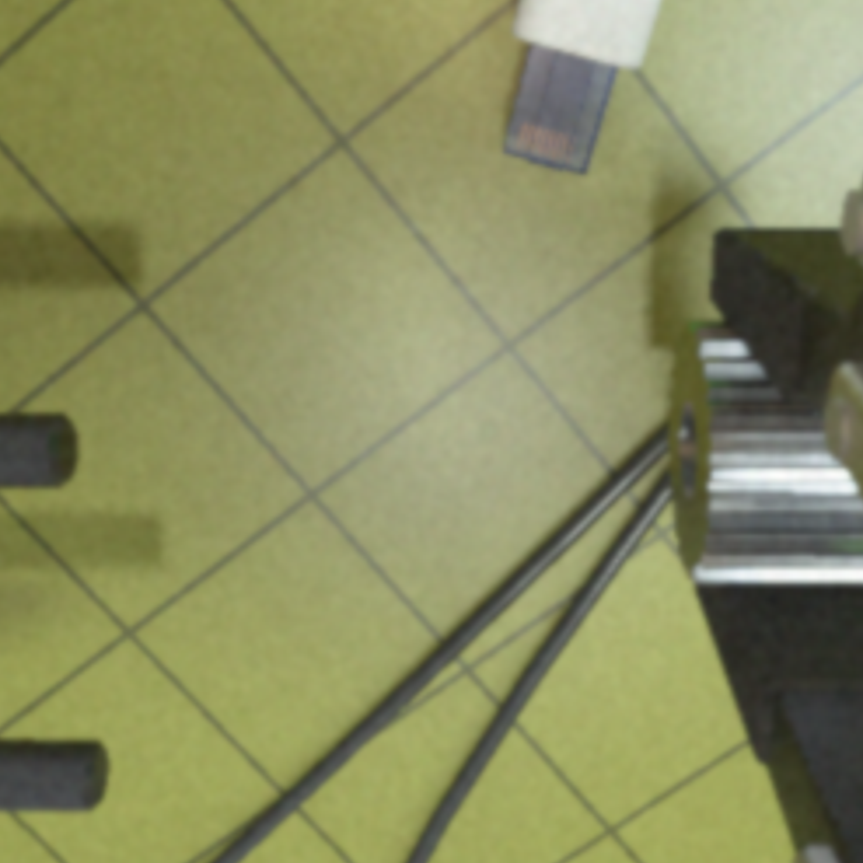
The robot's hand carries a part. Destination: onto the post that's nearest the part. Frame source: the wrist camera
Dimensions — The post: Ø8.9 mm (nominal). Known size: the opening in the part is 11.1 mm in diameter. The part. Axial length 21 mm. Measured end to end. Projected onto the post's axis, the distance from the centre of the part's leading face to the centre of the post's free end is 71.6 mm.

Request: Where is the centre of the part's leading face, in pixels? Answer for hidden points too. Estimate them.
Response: (688, 449)
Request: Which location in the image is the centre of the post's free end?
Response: (69, 450)
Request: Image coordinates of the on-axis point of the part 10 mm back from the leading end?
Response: (776, 449)
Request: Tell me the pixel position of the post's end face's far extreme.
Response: (79, 450)
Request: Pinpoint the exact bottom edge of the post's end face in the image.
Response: (68, 480)
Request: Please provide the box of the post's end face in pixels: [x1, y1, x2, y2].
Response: [59, 420, 79, 480]
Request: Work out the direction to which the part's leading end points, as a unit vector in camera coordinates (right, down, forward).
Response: [-1.00, 0.00, 0.01]
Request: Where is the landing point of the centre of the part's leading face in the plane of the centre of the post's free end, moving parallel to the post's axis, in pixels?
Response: (63, 449)
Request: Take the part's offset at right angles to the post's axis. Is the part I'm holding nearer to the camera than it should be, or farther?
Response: It's nearer than it should be.
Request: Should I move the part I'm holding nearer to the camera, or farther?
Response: I should move it farther.
